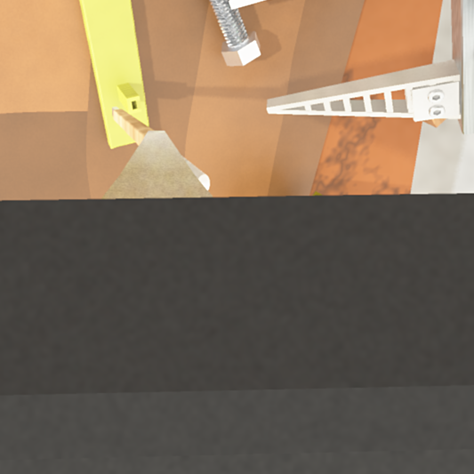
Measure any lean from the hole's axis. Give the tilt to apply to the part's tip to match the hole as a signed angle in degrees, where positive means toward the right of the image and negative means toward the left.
+8.3°
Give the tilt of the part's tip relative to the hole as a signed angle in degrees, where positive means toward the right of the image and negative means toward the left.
-8.3°
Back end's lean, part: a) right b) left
a
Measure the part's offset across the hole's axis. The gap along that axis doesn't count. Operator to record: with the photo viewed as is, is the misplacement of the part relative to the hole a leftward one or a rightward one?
Leftward
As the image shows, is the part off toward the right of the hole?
No
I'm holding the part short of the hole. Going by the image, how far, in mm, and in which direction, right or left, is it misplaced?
10 mm, left
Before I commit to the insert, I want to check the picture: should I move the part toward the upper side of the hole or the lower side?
Move it toward the lower side in the picture.
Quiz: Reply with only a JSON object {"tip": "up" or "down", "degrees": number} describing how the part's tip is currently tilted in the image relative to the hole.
{"tip": "down", "degrees": 1.9}
